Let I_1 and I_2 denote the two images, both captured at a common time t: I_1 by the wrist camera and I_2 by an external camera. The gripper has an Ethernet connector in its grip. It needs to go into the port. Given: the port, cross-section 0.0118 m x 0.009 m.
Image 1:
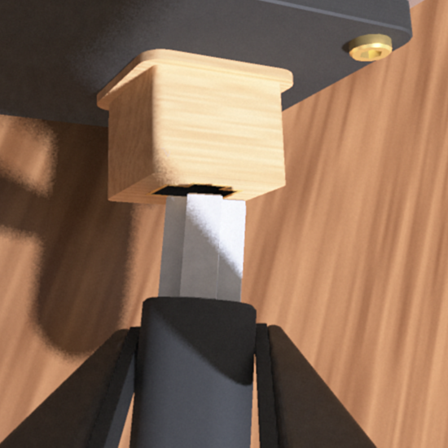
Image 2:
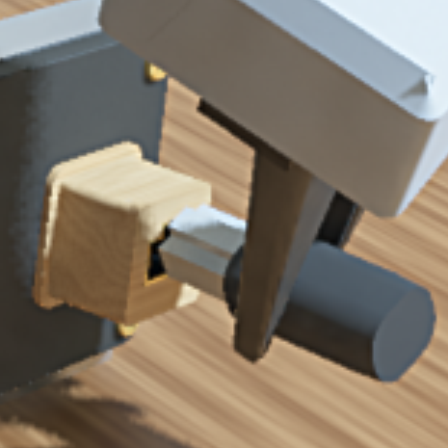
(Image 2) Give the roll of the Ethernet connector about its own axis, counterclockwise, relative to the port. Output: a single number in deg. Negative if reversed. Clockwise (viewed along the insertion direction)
30
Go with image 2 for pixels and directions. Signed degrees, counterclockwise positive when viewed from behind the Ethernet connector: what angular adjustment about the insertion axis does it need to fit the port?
-30
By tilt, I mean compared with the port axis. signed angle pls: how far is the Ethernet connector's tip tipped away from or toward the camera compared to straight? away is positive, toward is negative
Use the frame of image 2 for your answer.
+5°
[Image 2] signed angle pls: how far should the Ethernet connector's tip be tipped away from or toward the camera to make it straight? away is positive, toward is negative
-5°
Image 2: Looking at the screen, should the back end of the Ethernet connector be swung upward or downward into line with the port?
upward
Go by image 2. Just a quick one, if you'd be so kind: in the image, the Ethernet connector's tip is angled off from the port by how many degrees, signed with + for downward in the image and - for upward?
-3°
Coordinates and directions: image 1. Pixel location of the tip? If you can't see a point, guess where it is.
(207, 202)
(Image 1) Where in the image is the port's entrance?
(193, 192)
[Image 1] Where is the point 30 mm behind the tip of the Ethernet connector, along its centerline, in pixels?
(192, 413)
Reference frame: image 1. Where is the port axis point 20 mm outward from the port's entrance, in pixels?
(196, 325)
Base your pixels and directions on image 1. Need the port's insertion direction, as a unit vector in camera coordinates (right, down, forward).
[-0.02, -0.96, 0.28]
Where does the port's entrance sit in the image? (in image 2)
(168, 254)
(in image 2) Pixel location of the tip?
(183, 239)
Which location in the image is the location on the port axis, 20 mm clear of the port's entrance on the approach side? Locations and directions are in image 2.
(269, 292)
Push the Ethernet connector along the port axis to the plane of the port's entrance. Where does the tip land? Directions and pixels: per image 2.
(173, 235)
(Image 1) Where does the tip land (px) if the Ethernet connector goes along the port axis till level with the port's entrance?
(206, 188)
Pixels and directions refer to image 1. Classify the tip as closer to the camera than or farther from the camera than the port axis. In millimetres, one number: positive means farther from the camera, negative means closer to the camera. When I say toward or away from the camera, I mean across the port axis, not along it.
-3
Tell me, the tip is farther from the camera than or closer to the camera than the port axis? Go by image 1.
closer
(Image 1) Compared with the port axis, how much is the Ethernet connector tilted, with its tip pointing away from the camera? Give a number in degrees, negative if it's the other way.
2
